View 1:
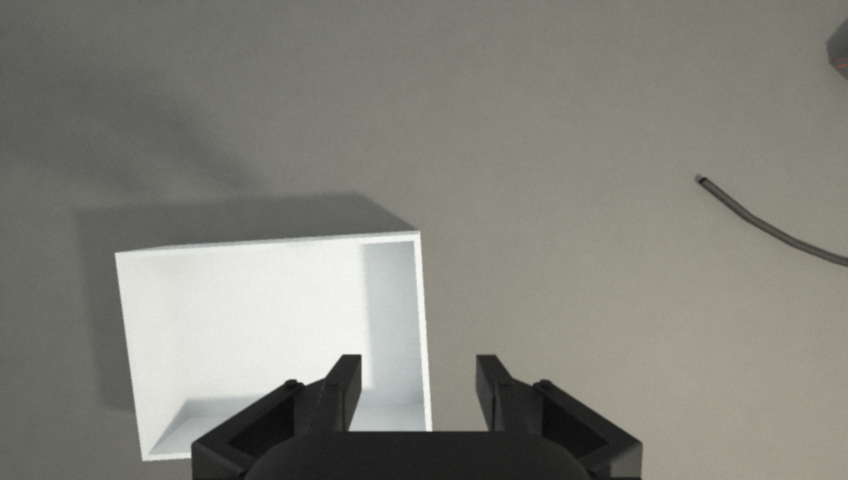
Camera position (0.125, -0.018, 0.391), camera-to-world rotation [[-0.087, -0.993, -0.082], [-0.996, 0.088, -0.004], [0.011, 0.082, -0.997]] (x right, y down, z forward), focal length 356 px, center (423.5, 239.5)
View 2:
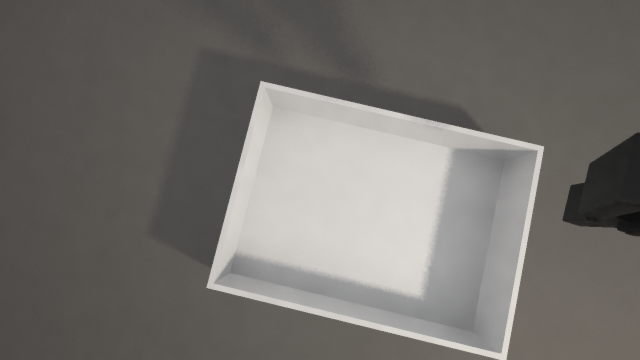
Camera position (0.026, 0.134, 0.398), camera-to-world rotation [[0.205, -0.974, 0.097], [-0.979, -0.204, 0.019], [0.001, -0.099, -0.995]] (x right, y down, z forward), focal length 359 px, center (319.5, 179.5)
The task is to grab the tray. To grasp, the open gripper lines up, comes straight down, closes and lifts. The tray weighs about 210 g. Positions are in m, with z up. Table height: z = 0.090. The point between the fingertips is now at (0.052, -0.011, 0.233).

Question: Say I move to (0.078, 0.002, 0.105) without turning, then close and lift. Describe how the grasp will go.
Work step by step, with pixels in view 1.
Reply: Open fingertips: (368, 270) and (432, 271)
Their height above the table: 0.015 m
Way in: clear.
The fingers overlap it by 0.035 m from their tips.
Width at the pads: 0.005 m
Once gripped, the pads press on it head-on.
Weight: about 210 g
Center of mass: (294, 333), 0.114 m horizontally from the middle of where it's gripped
The pads can hold that.
Answer: It's held firmly, and lifts cleanly.

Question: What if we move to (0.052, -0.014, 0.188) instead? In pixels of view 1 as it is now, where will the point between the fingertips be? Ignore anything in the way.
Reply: (425, 337)

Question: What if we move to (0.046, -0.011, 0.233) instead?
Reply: (420, 383)

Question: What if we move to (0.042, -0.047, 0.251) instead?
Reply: (507, 406)

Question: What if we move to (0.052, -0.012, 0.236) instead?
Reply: (422, 375)
